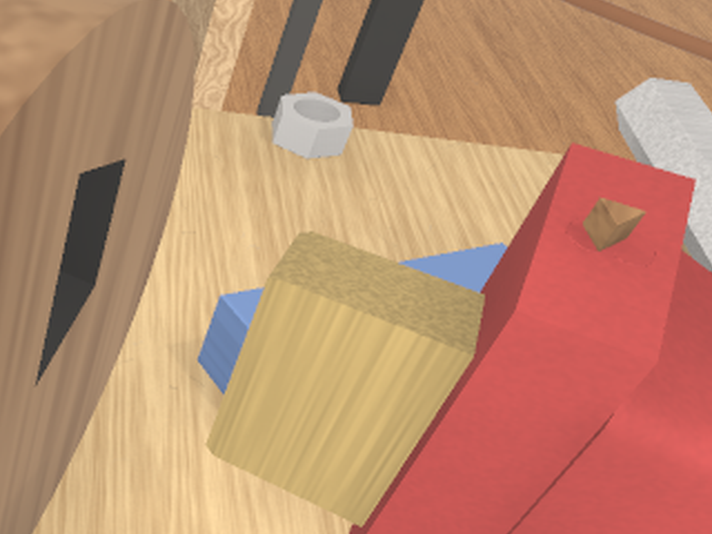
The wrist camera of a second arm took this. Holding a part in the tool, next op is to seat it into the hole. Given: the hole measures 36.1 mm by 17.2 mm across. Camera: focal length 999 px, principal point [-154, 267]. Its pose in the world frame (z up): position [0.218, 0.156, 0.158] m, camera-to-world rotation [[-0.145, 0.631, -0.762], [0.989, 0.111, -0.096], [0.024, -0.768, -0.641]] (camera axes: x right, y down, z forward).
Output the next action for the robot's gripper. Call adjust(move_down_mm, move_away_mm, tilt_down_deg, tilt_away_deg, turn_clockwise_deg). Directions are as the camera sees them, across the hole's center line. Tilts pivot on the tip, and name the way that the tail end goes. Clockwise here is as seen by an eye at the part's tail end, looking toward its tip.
adjust(0.0, 0.1, 0, 0, 9)

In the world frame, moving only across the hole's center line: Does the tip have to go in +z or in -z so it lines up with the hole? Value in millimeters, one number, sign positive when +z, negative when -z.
0.0

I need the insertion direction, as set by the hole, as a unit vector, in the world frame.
[-0.45, -0.89, 0.00]

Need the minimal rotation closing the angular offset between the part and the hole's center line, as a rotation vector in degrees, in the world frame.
[0, 0, 0]
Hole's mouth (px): [83, 256]
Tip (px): [256, 327]
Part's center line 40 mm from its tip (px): [630, 484]
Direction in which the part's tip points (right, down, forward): [-0.82, -0.39, 0.43]
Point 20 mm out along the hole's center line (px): [231, 317]
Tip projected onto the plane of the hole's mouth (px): [83, 256]
